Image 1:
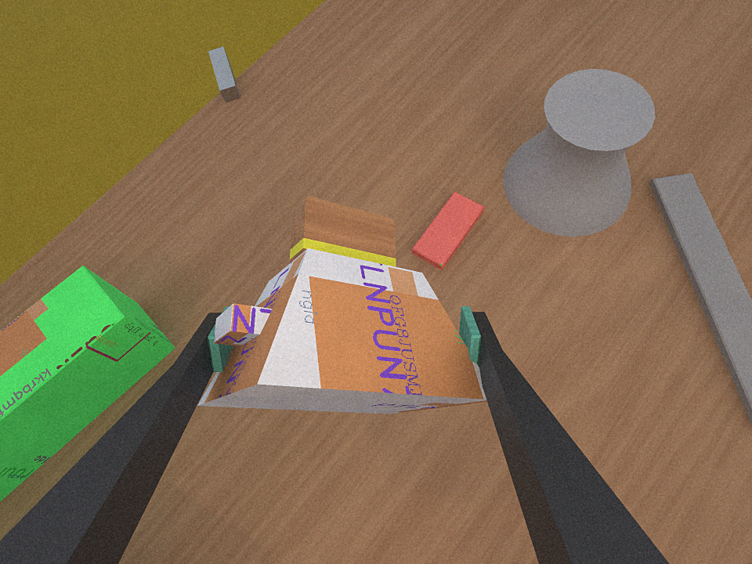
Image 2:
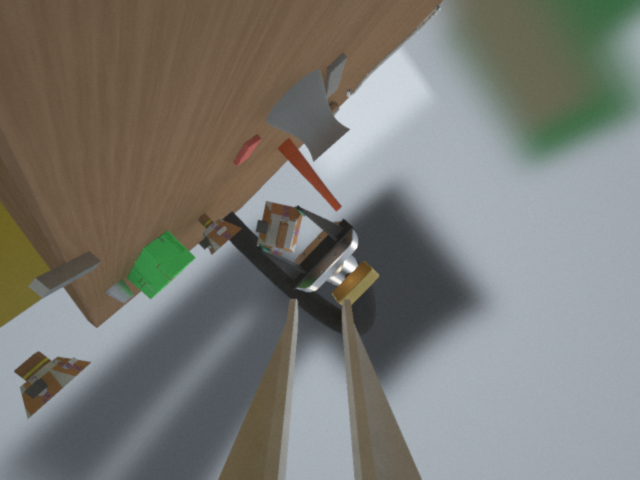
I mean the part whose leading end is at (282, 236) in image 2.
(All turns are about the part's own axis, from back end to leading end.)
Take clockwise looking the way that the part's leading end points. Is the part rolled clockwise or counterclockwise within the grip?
Clockwise
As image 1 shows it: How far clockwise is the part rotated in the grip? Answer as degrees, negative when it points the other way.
31
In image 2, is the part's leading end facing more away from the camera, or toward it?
Toward
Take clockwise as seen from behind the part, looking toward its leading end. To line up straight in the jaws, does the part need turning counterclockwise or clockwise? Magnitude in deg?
Counterclockwise, 31°
